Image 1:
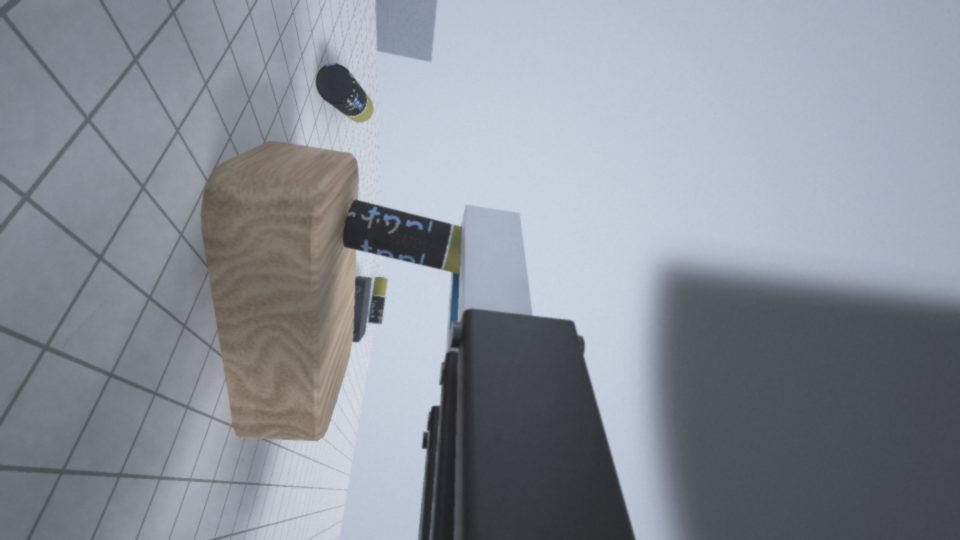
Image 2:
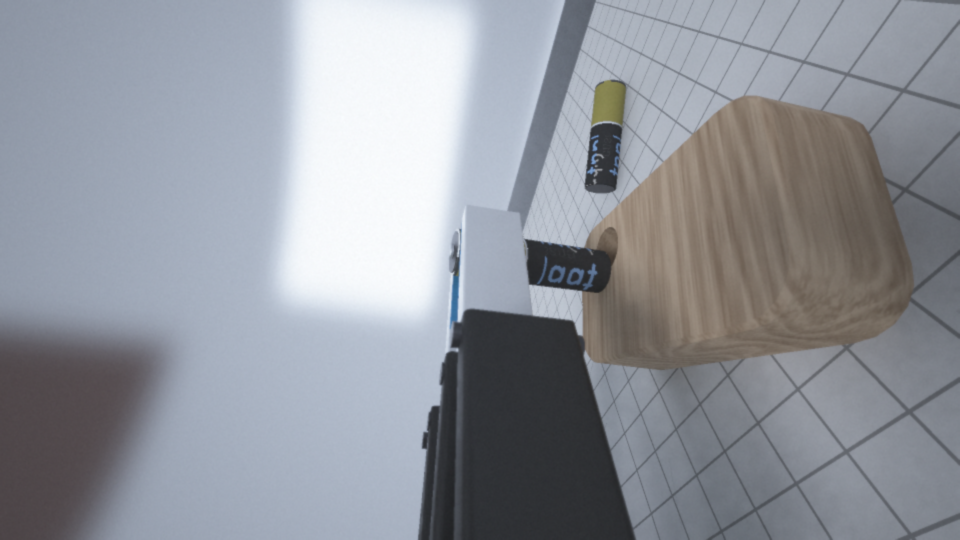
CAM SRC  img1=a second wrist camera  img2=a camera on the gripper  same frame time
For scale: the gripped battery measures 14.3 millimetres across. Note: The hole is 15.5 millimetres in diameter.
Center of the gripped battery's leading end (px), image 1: [349, 223]
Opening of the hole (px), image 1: [350, 222]
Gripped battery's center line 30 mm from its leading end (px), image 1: [449, 247]
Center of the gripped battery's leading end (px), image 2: [599, 271]
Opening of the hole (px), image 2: [606, 249]
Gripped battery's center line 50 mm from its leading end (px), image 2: [453, 251]
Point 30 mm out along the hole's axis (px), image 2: [519, 236]
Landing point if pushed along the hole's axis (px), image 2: [603, 272]
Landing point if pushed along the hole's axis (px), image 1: [345, 222]
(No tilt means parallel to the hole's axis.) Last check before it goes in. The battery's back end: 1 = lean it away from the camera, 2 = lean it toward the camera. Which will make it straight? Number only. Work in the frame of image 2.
1
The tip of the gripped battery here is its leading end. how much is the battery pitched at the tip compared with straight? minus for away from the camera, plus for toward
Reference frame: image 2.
-6.5°
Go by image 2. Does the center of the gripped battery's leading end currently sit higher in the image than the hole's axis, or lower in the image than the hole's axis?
Lower
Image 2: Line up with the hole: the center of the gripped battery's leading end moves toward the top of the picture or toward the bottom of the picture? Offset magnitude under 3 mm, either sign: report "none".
Up
